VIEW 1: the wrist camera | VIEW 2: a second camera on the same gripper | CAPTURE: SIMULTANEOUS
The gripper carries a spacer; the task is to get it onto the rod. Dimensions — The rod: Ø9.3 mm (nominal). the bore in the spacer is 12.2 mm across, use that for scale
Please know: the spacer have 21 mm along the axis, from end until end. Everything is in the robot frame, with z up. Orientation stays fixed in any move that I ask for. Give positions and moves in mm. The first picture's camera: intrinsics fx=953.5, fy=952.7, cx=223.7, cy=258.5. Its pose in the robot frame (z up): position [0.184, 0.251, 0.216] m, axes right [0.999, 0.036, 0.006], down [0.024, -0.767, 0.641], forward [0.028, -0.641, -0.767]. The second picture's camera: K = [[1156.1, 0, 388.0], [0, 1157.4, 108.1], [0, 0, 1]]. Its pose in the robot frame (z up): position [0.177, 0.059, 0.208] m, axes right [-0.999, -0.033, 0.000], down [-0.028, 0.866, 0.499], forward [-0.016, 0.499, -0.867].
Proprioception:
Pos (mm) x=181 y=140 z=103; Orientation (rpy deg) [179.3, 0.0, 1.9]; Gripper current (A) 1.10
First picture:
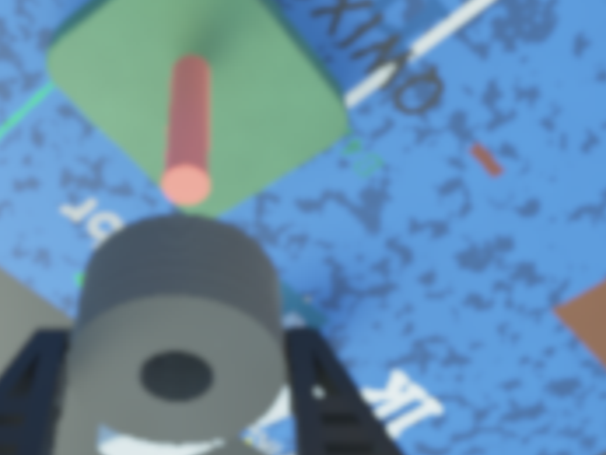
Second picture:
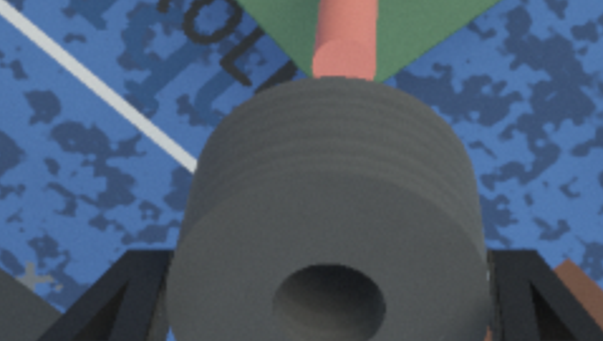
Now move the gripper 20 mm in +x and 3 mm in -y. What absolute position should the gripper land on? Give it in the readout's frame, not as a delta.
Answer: x=201 y=137 z=103
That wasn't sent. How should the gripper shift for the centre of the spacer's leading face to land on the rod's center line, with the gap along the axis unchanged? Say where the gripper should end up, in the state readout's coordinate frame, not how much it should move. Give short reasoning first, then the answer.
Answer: Now at x=181 y=140 z=103
Move by x=0 y=-1 z=0
x: 181 + 0 = 181
y: 140 - 1 = 139
z: 103 + 0 = 103
Answer: x=181 y=139 z=103
